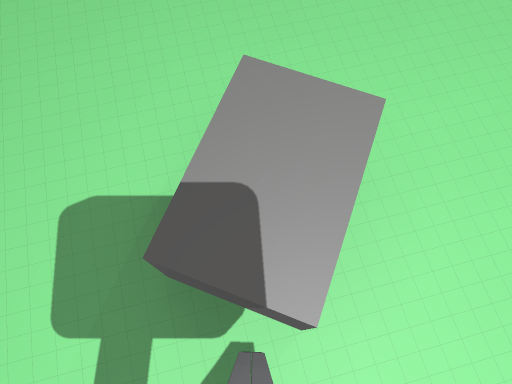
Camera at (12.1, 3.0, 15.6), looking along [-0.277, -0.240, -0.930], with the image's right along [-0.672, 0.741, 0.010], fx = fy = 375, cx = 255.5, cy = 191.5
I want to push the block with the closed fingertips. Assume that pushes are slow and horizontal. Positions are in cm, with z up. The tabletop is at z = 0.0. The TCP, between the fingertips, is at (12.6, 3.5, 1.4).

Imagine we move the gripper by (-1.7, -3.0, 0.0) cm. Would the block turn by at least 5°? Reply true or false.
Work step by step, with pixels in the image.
The push goes from (251, 361) to (221, 266).
In the image, it goes mostly up.
The center of mass is at (272, 191). Projected to the push's height, it's at (271, 196).
The push's line passes left of the center of mass.
Pushing up, left of the center of mass, turns it clockwise.
Answer: true
